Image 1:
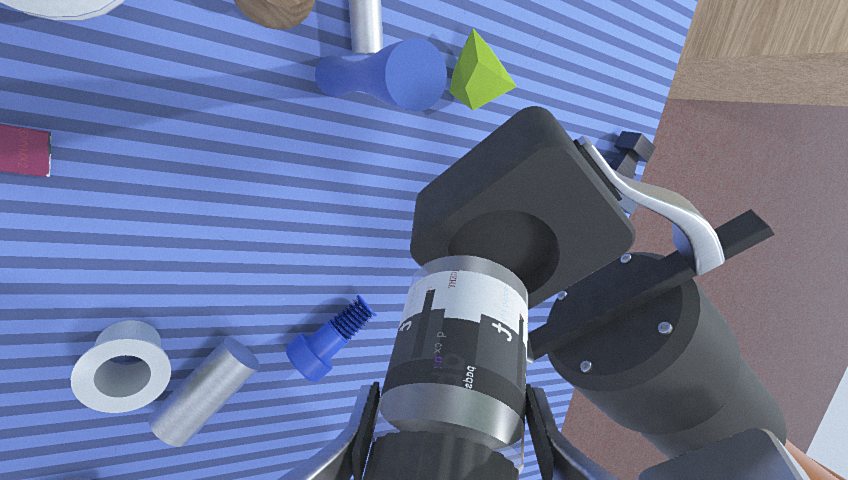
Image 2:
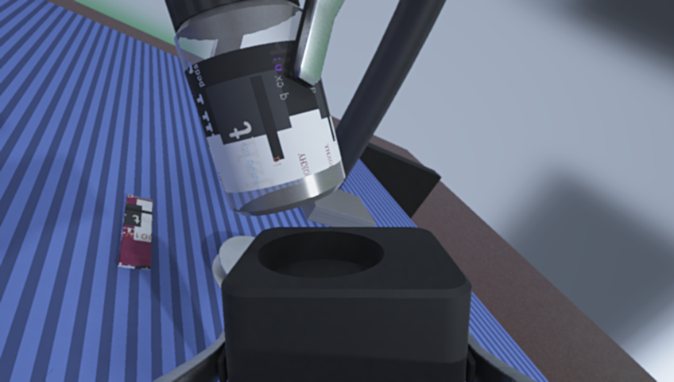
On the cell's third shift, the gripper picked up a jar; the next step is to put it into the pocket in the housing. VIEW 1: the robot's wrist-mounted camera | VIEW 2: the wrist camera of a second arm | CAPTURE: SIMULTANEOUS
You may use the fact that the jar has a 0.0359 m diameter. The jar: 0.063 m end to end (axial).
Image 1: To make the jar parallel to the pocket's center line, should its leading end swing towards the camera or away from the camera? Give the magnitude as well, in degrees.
10° away
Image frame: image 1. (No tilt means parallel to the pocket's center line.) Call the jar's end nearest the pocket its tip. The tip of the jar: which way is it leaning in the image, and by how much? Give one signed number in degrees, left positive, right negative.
-10°
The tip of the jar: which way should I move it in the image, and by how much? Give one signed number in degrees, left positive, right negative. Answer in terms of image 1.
10°
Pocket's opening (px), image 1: [502, 258]
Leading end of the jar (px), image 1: [468, 291]
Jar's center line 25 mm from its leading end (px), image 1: [458, 363]
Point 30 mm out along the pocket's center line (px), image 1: [513, 322]
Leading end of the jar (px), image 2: [289, 196]
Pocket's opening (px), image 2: [321, 250]
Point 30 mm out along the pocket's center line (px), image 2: [319, 148]
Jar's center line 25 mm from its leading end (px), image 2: [266, 115]
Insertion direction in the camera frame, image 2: [0.01, 0.98, 0.20]
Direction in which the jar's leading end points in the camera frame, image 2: [0.24, 0.94, 0.23]
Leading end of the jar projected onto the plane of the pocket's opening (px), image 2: [291, 242]
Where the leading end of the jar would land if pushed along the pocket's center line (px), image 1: [467, 262]
